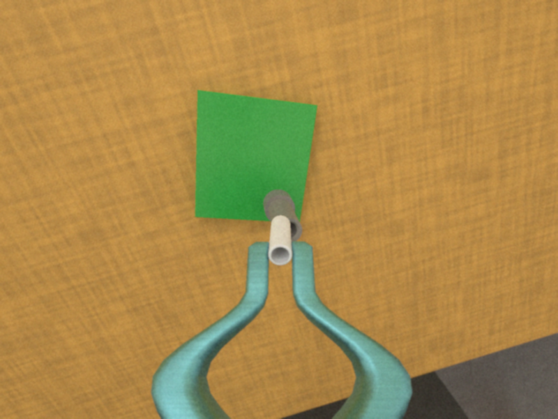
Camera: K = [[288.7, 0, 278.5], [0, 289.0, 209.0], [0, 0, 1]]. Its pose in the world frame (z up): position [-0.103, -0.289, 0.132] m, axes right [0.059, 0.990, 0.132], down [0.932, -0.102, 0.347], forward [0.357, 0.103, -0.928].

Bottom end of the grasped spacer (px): [280, 224]
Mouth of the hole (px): [288, 231]
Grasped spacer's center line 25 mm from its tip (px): [280, 252]
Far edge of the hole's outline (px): [291, 238]
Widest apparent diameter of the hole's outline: 18 px
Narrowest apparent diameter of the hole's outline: 16 px
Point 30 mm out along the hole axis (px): [302, 266]
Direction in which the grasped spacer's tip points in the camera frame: [0.01, -0.35, 0.94]
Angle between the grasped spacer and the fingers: 38°
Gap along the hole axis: 6 mm
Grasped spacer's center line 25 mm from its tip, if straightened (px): [290, 252]
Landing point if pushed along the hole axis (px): [278, 219]
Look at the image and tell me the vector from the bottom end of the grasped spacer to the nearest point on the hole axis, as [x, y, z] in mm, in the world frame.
[6.4, 4.0, 0.0]
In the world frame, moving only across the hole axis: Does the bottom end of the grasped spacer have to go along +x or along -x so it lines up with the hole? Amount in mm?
+x, 6 mm
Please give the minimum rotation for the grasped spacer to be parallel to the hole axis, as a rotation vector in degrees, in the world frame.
[-8, 1, 0]
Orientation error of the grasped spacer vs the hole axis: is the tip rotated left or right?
Right
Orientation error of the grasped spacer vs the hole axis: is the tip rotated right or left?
Right
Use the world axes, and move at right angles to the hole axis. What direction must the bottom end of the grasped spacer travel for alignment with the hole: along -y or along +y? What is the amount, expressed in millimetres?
+y, 4 mm
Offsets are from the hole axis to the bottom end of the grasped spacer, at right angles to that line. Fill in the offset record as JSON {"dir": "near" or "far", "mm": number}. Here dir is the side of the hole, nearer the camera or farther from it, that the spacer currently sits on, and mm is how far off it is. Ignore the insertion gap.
{"dir": "near", "mm": 7}
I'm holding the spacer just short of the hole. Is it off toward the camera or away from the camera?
It's off toward the camera.
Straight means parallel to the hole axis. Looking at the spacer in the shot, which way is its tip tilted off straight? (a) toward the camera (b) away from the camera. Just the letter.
b
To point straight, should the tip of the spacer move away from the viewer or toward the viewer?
toward
